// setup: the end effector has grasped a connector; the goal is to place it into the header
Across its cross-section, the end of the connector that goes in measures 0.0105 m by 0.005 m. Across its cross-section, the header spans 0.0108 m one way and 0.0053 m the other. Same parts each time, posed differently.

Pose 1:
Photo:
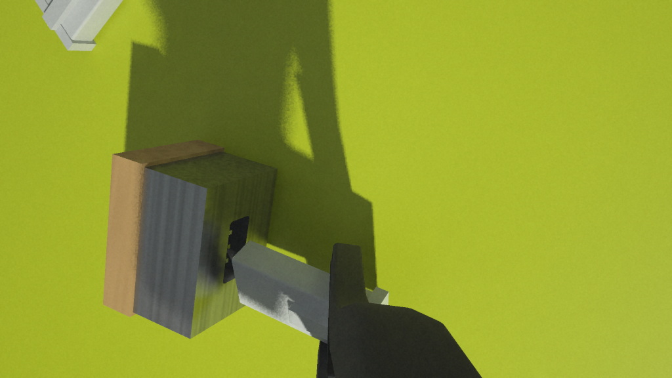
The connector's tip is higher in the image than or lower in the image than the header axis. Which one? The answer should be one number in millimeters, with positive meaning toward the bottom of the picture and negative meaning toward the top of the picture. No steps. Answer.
2.8
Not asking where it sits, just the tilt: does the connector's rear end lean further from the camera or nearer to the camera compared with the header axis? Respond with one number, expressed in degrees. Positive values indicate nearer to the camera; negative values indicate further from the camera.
0
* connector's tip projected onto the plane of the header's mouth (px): x=231, y=266
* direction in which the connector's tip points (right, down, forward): [-0.87, -0.31, 0.39]

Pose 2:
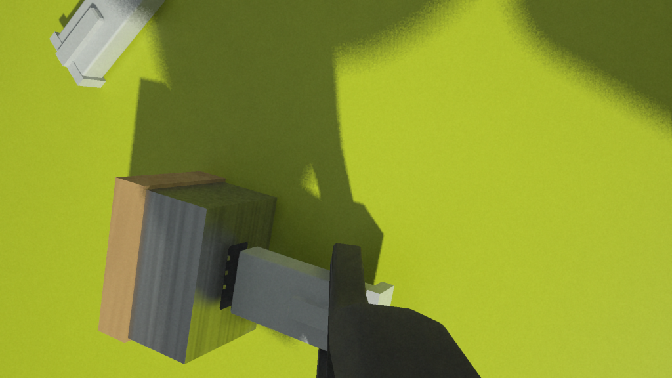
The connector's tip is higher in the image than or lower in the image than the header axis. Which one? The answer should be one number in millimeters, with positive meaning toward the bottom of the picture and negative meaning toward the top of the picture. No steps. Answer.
0.0
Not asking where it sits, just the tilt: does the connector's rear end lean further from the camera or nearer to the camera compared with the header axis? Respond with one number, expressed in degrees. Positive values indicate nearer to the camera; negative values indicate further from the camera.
0
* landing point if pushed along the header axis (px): x=234, y=275
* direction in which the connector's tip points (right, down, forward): [-0.88, -0.24, 0.42]
